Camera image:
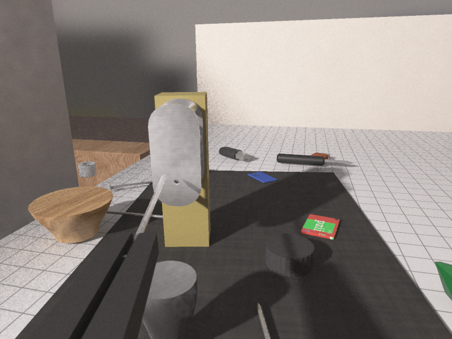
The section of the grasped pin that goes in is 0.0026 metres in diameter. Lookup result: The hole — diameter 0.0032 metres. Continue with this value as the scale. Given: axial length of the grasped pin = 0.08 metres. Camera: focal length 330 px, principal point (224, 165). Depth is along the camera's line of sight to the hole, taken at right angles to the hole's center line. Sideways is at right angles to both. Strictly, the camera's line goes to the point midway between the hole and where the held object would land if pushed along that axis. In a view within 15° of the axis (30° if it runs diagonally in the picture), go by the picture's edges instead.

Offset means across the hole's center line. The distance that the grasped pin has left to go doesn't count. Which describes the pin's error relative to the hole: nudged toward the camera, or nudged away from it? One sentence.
It's nudged toward the camera.

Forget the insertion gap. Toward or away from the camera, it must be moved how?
Away from the camera

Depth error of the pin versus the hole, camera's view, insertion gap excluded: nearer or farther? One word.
nearer

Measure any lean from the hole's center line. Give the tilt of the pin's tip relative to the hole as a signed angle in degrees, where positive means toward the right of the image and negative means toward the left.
-2°

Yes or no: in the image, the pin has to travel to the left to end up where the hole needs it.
No
